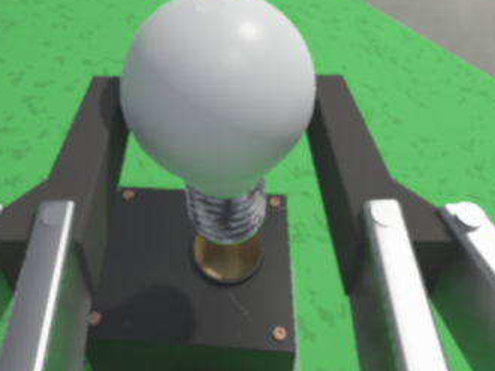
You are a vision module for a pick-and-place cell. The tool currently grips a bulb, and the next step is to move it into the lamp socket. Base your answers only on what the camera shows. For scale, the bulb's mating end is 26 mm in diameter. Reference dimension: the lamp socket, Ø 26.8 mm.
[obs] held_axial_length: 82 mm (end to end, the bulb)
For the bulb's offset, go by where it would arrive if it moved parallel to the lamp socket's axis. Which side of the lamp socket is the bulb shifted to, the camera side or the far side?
The camera side, 10.9 mm.
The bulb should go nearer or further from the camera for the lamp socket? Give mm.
Further, 10.9 mm.
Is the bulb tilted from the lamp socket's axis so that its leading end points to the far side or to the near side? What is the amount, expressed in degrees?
Far side, 1.4 deg
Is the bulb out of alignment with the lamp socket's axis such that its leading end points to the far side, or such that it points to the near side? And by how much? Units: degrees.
Far side, 1.4 deg
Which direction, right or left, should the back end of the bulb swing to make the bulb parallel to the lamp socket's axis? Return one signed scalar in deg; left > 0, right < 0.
-1.6
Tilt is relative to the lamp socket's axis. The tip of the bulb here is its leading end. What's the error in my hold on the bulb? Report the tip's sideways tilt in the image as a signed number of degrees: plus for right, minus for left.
1.6°
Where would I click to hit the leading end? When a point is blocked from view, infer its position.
x=227, y=209
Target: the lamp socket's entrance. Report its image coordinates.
x=227, y=245
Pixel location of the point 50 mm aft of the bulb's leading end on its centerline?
x=218, y=103
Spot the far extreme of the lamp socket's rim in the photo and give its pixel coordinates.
x=226, y=216
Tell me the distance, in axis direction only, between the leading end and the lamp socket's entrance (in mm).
40.4 mm
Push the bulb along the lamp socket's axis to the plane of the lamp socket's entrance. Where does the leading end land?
x=229, y=272
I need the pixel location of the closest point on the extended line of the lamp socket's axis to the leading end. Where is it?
x=225, y=182
